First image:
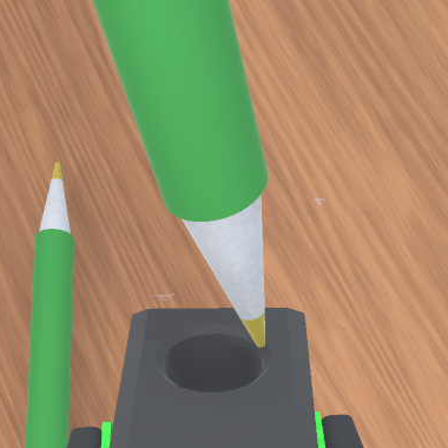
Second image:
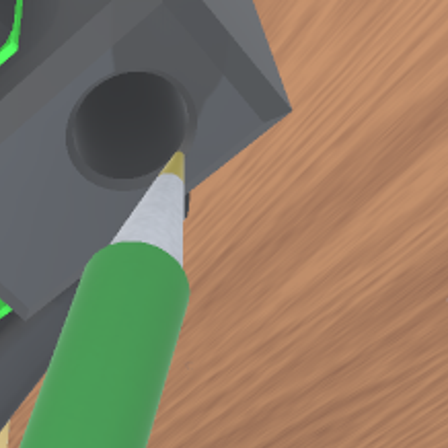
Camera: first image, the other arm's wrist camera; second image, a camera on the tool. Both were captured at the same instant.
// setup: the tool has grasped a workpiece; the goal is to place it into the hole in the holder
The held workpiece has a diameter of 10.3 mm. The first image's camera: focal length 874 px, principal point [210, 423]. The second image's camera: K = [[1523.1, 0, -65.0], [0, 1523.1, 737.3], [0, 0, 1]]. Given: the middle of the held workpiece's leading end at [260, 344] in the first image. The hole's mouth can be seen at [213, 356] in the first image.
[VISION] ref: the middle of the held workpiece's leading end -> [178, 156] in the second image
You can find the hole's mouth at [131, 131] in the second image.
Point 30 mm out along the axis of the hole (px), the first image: [205, 92]
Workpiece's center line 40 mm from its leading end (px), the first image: [167, 20]
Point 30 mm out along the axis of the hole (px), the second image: [172, 308]
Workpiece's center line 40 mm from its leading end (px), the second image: [98, 400]
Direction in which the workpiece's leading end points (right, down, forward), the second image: [0.27, -0.76, 0.59]
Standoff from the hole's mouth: 0.3 mm
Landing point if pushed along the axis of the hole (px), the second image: [178, 154]
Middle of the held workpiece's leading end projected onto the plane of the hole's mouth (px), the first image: [260, 346]

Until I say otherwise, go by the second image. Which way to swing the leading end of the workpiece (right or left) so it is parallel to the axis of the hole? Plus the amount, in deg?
Left, 17°

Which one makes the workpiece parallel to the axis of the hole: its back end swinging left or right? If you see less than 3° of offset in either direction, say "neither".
Right

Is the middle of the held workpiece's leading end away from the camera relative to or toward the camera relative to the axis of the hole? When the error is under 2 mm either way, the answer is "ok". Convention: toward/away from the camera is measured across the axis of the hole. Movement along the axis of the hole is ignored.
Away

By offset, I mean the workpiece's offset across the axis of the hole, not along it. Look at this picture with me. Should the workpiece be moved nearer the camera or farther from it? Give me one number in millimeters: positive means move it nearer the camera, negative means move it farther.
+4.2 mm

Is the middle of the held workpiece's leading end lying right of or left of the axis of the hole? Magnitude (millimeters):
Right, 4.0 mm

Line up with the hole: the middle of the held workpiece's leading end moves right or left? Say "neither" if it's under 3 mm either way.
Left

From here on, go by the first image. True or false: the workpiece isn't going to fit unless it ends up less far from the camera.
True
